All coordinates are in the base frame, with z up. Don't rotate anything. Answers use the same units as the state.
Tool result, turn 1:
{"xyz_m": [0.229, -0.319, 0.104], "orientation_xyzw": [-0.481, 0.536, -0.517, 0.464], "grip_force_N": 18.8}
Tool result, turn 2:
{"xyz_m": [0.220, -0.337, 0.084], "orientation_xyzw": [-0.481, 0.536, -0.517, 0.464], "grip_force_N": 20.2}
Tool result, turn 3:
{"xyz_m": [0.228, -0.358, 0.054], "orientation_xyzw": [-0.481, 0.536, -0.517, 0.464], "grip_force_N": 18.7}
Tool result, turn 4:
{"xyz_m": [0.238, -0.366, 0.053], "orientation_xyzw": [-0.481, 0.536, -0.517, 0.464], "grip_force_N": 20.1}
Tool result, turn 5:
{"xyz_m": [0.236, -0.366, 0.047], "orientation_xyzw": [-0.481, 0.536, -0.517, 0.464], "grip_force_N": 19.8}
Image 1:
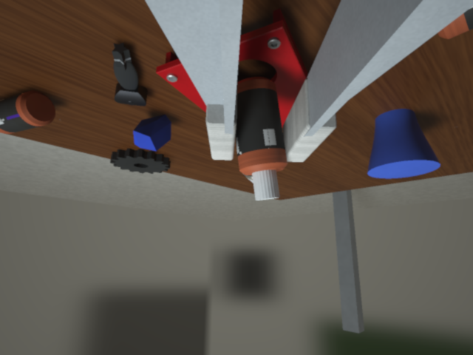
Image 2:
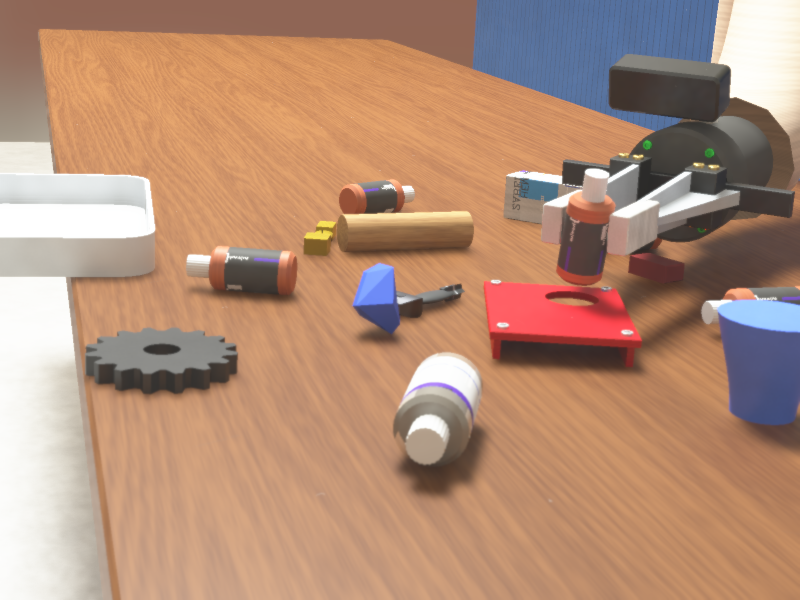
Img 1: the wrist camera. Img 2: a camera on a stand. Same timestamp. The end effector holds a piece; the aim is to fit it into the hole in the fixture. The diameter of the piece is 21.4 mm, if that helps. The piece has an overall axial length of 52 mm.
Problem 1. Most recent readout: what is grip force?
19.8 N

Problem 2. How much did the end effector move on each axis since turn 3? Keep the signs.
[0.008, -0.008, -0.007]

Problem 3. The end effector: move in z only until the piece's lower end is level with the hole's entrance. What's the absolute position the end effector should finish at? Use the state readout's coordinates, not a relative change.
[0.236, -0.366, 0.038]
